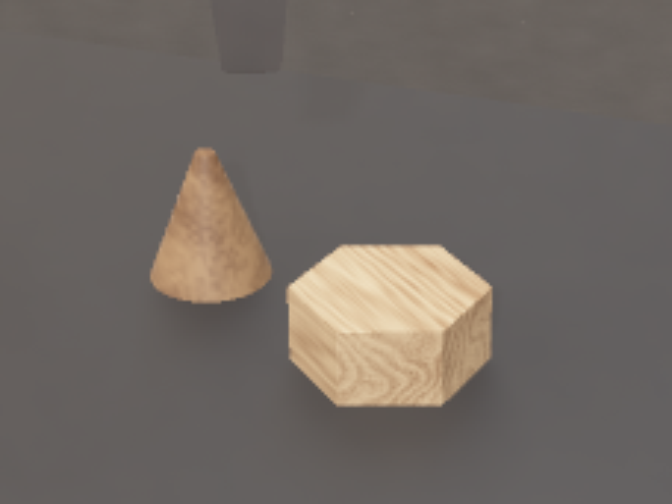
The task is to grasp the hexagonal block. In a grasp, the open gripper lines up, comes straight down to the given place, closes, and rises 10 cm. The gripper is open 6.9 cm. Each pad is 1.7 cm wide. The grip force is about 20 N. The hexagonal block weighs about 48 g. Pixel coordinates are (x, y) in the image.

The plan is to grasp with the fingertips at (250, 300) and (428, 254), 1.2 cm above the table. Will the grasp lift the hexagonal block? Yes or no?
No
